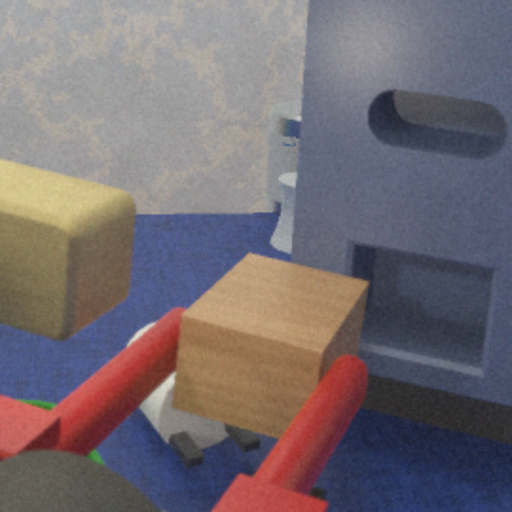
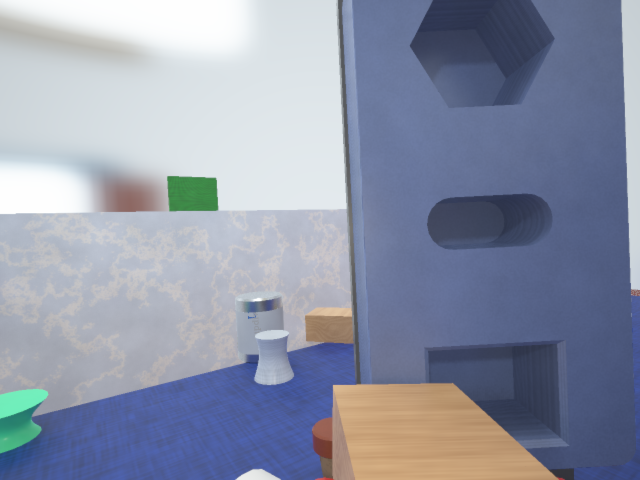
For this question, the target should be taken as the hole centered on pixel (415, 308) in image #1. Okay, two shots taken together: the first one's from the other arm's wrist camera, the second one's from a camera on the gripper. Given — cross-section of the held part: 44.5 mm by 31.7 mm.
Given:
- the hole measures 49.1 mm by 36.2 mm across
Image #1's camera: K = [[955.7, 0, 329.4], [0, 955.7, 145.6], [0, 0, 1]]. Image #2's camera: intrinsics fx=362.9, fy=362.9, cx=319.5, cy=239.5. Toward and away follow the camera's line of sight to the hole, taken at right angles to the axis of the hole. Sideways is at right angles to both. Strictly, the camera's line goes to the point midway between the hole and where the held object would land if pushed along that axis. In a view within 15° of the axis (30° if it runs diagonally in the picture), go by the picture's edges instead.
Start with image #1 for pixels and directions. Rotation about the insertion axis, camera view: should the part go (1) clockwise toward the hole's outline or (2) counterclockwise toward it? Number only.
2
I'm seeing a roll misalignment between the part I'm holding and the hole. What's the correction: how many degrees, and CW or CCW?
3° CCW
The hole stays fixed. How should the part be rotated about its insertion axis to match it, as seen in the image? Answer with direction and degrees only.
counterclockwise 3 degrees
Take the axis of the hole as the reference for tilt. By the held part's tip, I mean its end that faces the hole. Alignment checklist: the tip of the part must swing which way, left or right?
right
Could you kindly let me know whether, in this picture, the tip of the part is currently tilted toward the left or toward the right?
The tip is tilted toward the left.
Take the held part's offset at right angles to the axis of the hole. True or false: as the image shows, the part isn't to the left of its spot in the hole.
False
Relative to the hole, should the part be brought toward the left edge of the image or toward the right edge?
It should be brought toward the right edge.
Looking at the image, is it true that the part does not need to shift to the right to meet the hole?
No
